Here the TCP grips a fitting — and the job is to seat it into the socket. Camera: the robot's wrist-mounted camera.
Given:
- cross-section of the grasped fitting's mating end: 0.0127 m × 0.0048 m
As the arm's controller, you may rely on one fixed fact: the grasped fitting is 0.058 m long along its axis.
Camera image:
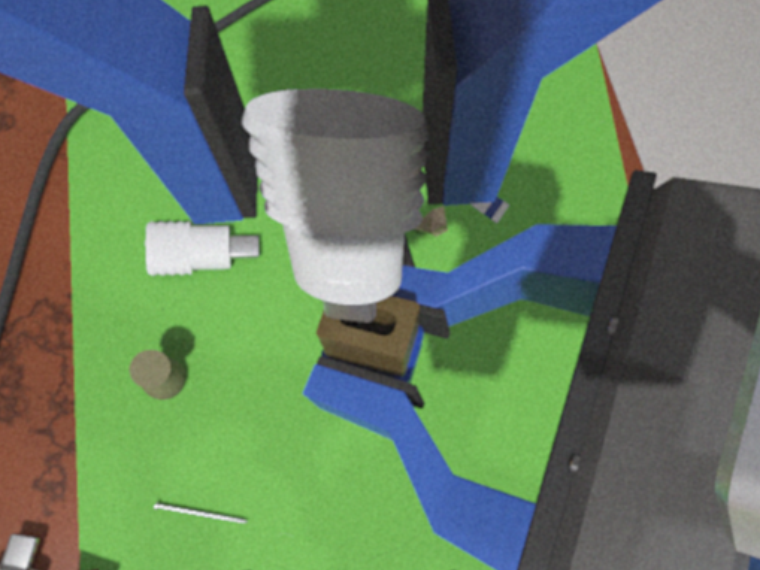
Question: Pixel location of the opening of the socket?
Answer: (367, 319)
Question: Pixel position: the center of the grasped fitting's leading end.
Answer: (350, 312)
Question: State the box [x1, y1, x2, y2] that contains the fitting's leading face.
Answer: [324, 301, 375, 322]
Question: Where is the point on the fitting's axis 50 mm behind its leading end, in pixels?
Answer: (337, 154)
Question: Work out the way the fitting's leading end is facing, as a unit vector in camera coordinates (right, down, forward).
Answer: [0.03, 0.47, 0.88]
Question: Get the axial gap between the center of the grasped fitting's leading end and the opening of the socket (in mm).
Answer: 1.3 mm
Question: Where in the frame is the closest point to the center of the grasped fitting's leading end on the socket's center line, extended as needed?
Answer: (367, 317)
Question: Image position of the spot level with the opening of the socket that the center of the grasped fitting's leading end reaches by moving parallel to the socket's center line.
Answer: (350, 314)
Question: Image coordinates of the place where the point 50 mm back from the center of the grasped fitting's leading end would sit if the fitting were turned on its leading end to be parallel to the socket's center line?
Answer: (320, 194)
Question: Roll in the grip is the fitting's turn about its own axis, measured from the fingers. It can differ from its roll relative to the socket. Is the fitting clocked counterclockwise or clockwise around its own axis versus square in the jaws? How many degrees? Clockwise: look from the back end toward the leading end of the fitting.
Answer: Clockwise, 10.0 degrees
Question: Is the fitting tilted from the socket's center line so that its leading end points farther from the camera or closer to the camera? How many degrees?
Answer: Closer, 8.8 degrees
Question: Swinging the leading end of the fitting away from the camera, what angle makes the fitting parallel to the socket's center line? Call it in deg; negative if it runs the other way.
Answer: 8.8
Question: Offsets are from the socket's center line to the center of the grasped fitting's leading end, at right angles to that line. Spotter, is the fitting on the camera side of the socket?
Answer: No
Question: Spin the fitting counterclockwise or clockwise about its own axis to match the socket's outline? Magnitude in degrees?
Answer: Clockwise, 9.4 degrees
